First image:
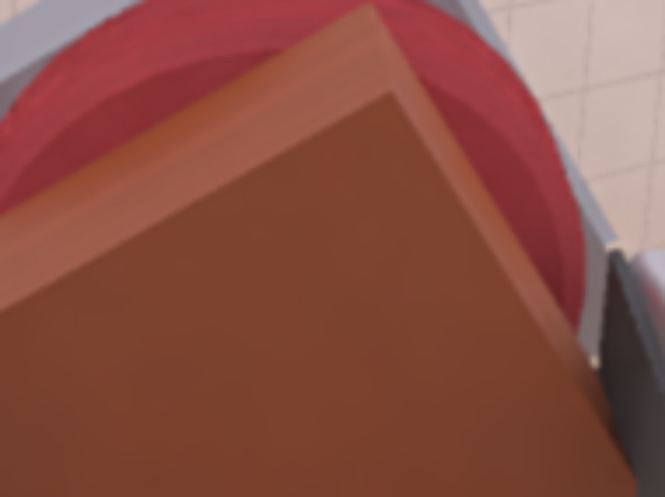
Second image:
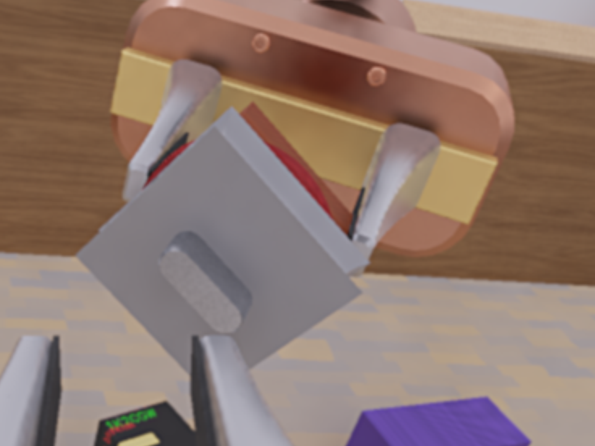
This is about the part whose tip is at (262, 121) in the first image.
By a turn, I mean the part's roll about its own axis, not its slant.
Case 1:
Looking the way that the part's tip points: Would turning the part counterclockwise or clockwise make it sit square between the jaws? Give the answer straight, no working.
Clockwise

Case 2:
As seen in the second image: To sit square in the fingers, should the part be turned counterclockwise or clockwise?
Counterclockwise
